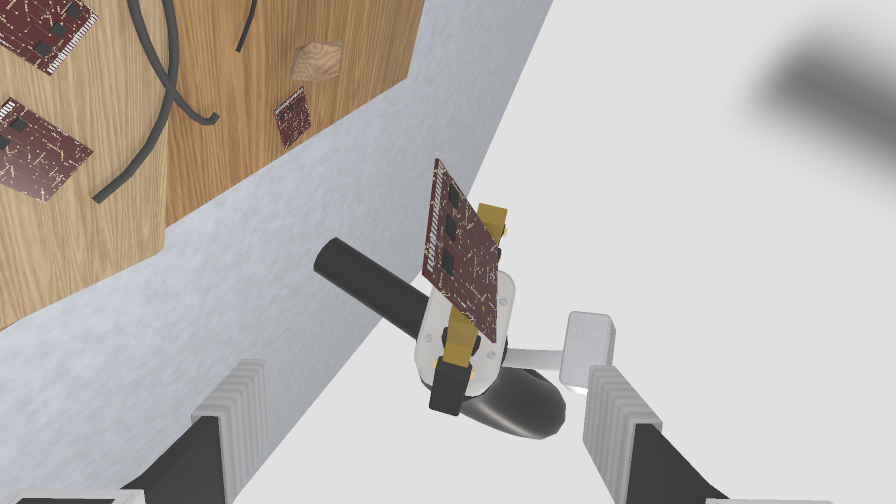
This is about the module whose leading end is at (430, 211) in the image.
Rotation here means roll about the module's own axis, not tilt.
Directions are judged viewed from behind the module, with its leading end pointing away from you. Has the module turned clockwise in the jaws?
yes
